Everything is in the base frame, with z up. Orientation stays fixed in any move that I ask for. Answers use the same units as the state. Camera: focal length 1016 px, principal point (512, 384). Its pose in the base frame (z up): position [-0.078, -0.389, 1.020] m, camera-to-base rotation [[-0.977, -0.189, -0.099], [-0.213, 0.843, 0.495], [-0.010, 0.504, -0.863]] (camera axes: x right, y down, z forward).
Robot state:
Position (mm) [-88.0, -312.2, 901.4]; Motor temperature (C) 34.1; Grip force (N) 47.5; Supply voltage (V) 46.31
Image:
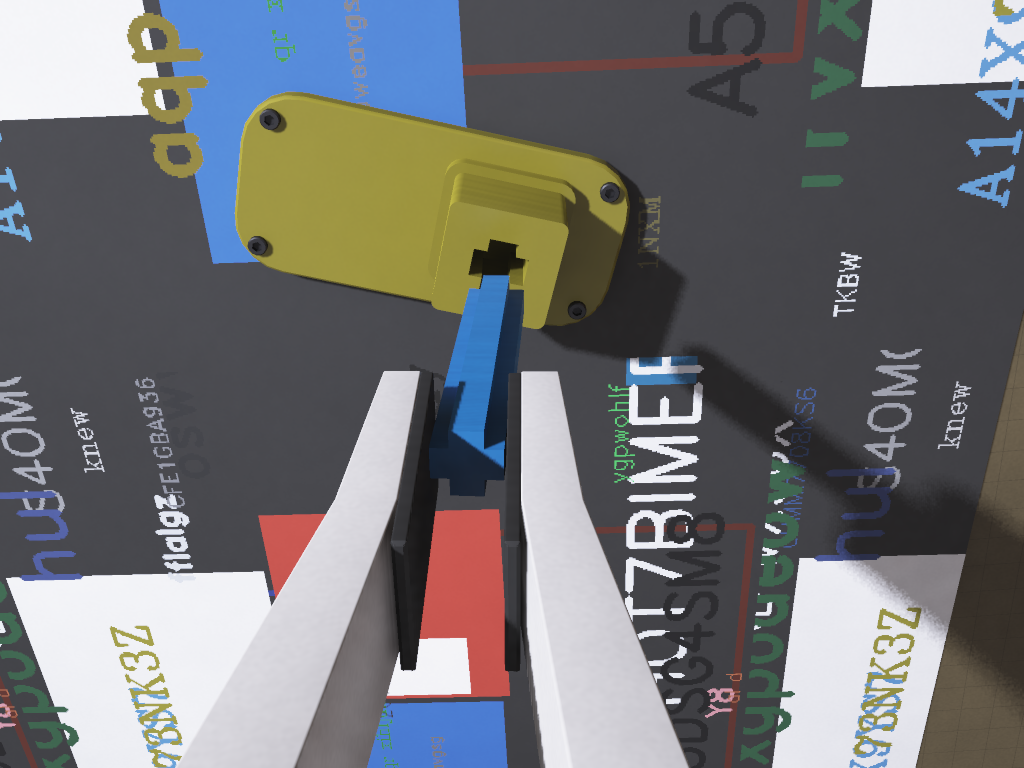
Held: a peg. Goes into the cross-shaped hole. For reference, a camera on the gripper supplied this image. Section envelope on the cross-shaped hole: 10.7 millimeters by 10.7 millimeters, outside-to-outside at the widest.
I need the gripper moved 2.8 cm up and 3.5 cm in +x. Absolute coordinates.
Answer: [-53.0, -312.2, 929.4]
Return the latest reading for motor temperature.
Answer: 34.1 C
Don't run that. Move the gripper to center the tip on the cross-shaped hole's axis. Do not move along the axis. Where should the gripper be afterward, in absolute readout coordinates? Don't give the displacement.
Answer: [-88.0, -312.2, 901.4]
